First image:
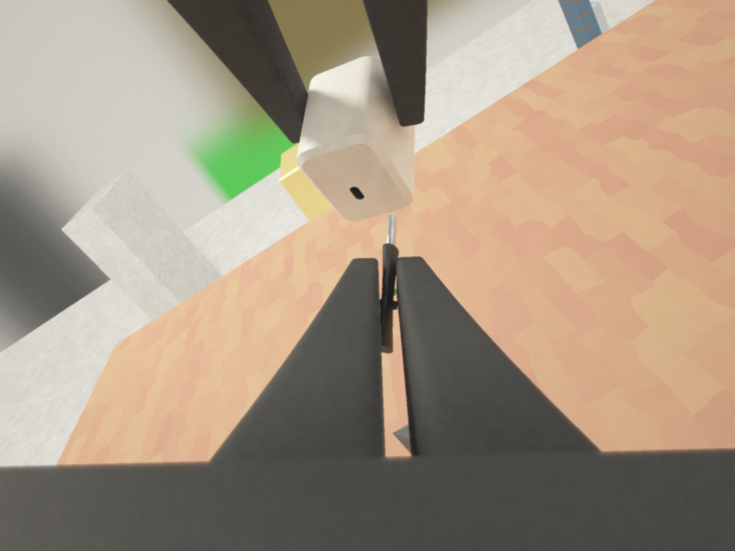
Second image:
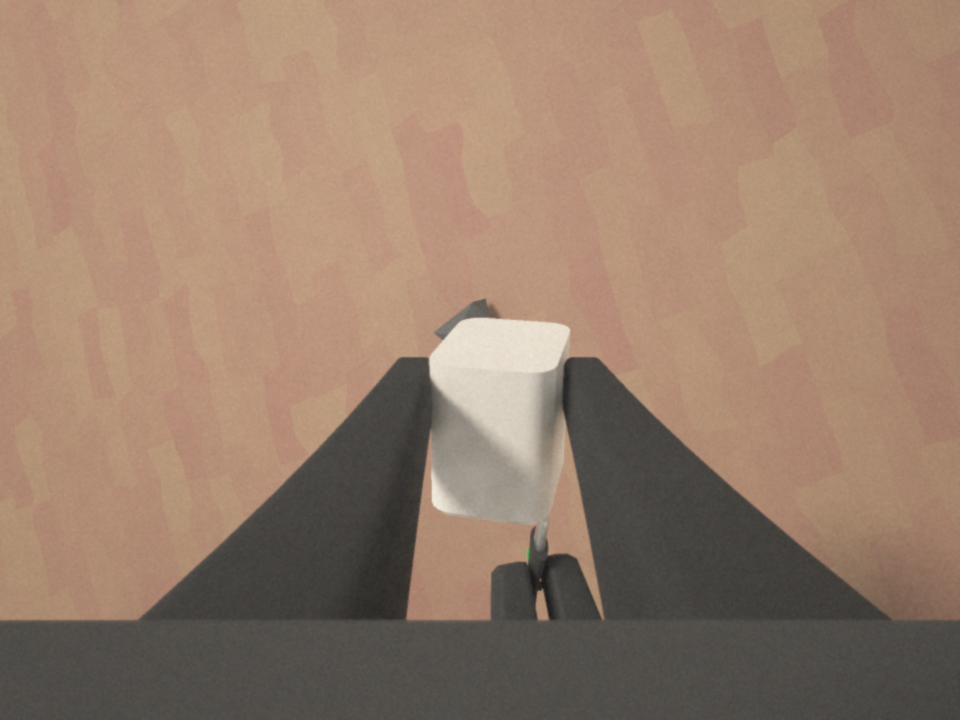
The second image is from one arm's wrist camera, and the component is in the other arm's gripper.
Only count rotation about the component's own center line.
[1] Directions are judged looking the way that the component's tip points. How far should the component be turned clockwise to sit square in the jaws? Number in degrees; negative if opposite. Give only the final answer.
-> 10
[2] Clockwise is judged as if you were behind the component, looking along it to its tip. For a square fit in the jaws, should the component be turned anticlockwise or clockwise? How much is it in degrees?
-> clockwise, 10°
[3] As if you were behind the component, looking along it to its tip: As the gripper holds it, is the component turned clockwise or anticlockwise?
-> anticlockwise
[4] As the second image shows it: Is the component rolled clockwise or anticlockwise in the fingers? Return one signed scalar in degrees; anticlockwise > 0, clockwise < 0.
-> -10
